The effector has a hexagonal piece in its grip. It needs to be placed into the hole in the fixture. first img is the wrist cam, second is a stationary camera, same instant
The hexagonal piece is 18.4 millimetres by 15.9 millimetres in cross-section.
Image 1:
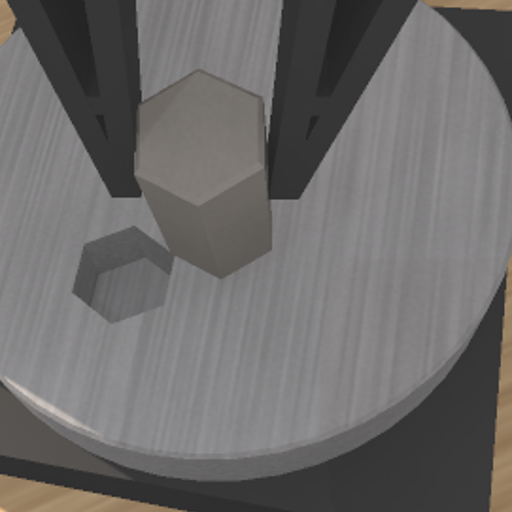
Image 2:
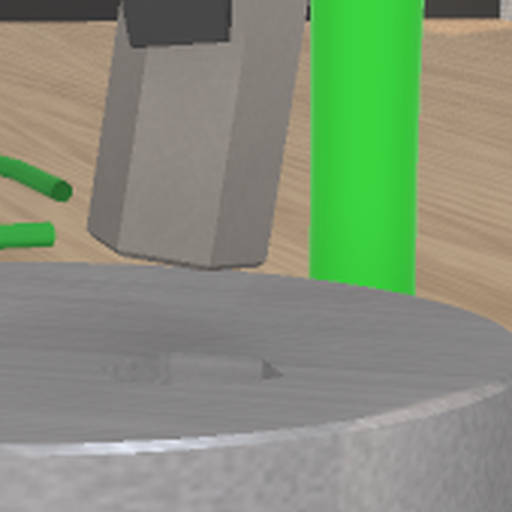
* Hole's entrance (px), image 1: [123, 273]
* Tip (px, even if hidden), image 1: [221, 225]
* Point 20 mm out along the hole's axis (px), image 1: [100, 219]
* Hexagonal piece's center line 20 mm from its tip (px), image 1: [209, 179]
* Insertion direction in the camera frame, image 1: [0.17, 0.38, 0.91]
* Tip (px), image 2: [174, 252]
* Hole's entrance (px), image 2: [190, 369]
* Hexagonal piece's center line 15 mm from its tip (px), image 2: [198, 105]
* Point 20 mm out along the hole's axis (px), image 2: [192, 158]
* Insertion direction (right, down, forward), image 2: [-0.02, 0.99, 0.15]
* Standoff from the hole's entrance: 9 mm
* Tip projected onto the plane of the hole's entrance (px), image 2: [174, 337]
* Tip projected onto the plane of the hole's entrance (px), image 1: [224, 248]
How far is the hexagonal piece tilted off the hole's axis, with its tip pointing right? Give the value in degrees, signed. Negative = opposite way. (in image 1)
3
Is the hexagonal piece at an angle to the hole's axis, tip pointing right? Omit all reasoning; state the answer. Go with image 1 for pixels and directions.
Yes
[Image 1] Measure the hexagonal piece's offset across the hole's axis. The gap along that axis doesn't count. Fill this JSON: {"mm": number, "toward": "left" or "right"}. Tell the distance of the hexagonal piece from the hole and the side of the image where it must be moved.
{"mm": 18, "toward": "left"}
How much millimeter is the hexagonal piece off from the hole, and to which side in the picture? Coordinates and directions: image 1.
18 mm to the right
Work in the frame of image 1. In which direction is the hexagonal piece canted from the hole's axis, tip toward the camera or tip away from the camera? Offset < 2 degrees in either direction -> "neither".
Away
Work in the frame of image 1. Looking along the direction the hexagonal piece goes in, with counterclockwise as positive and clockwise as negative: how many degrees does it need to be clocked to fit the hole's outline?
-10°
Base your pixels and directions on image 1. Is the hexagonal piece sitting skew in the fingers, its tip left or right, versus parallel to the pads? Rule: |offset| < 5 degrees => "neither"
Right
